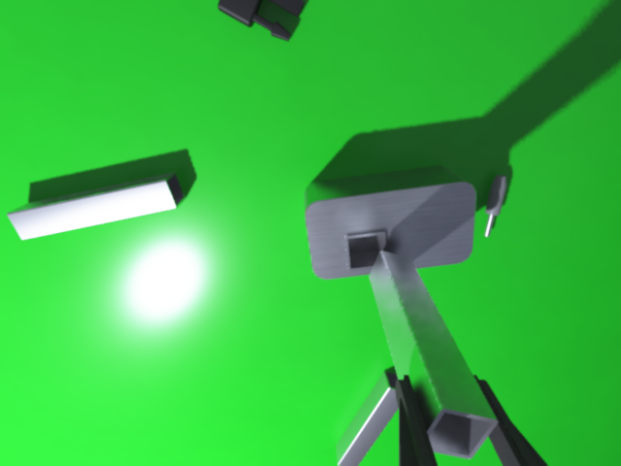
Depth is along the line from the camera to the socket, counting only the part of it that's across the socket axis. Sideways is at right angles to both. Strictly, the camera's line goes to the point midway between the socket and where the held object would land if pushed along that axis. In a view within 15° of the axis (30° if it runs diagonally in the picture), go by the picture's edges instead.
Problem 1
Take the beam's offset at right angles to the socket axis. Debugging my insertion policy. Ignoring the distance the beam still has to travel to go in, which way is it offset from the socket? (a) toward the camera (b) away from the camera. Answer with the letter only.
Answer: b

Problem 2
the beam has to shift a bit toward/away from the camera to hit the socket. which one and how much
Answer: toward, 11 mm

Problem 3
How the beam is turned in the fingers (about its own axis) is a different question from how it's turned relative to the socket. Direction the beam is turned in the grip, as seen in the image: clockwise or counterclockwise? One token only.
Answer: clockwise

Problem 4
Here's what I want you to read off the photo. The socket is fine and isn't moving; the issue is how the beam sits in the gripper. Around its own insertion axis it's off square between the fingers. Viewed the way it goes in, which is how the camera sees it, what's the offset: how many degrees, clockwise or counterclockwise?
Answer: 16 degrees clockwise

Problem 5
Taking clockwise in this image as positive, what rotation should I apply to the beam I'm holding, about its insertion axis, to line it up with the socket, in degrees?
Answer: -24°

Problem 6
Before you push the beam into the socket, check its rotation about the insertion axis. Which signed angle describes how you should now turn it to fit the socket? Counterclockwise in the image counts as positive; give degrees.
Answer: +24°

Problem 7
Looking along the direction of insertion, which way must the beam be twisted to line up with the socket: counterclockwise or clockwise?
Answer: counterclockwise

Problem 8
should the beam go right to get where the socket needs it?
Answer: no

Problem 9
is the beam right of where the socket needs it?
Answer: yes
